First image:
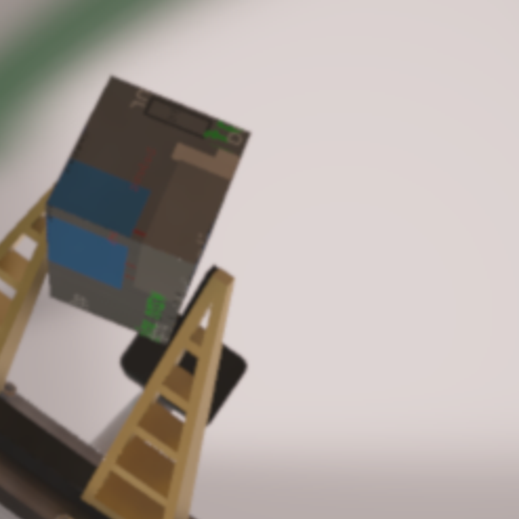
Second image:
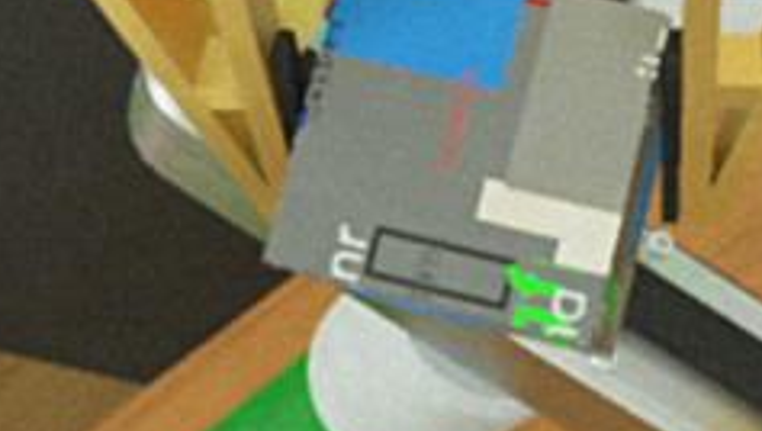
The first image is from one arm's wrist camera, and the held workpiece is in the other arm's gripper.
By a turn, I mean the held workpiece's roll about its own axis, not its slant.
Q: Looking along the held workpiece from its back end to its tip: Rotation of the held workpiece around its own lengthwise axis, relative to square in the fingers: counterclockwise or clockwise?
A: Clockwise
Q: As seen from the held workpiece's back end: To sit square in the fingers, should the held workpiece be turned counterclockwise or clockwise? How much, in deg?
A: Counterclockwise, 14°
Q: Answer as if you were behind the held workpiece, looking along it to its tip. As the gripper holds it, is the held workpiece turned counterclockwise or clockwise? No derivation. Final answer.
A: Clockwise
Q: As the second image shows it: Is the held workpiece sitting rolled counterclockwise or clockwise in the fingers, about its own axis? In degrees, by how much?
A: Clockwise, 14°
